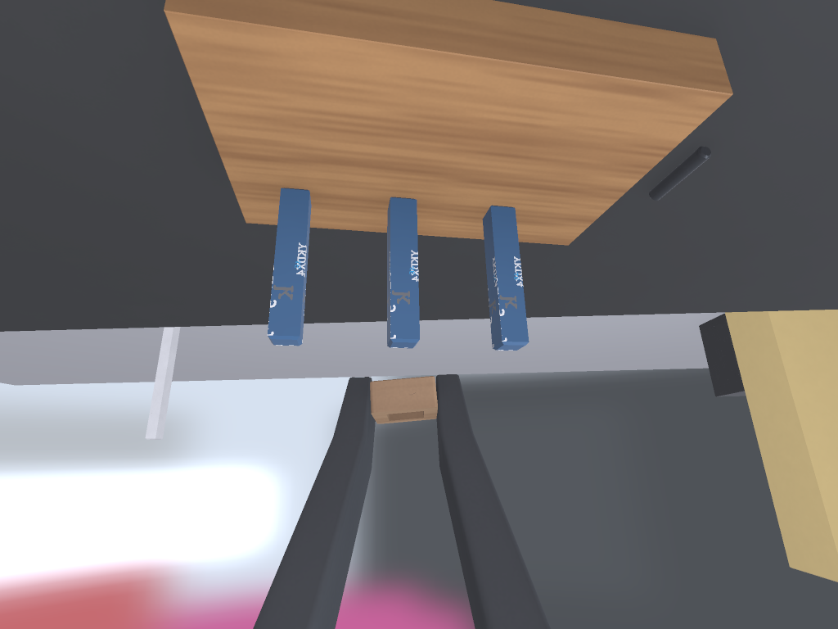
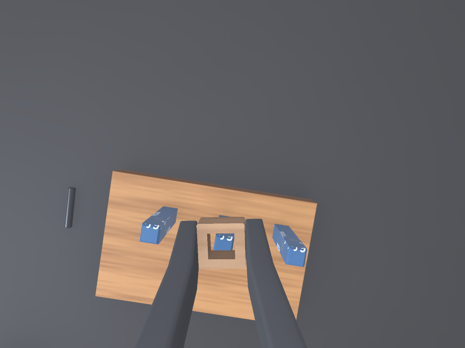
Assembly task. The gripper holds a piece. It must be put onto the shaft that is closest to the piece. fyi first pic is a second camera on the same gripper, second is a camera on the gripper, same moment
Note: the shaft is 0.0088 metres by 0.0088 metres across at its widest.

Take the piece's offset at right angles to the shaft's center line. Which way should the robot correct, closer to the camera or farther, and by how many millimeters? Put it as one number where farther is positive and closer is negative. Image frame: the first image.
-6.6 mm

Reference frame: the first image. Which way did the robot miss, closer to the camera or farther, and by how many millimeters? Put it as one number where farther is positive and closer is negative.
+6.6 mm

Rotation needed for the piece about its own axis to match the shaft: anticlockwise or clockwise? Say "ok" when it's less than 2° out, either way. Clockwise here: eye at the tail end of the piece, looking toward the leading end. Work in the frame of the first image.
Clockwise

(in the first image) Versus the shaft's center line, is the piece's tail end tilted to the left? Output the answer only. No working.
No

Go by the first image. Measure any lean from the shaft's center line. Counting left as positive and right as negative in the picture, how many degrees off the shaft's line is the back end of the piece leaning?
-3°

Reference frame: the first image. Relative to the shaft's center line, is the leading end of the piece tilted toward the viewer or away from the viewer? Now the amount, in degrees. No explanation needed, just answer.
6° away

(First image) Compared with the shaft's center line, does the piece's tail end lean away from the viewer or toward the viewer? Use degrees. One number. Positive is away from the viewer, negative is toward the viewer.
-6
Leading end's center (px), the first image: [403, 386]
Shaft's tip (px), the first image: [403, 345]
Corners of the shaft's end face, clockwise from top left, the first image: [392, 342], [416, 342], [412, 348], [390, 347]
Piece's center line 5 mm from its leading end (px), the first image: [404, 402]
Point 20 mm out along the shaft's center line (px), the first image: [403, 412]
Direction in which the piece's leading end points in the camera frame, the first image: [-0.08, -0.91, 0.40]
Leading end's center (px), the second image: [223, 238]
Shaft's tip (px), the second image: [223, 245]
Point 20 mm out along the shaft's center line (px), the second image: [222, 260]
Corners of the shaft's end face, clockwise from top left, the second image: [217, 237], [232, 239], [230, 254], [214, 252]
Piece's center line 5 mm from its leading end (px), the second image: [222, 242]
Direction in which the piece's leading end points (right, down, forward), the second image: [0.05, -0.16, 0.99]
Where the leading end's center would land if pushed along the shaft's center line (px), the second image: [223, 231]
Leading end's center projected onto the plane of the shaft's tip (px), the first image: [403, 350]

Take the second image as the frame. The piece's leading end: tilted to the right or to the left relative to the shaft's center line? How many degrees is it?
3° right

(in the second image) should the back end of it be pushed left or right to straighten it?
right
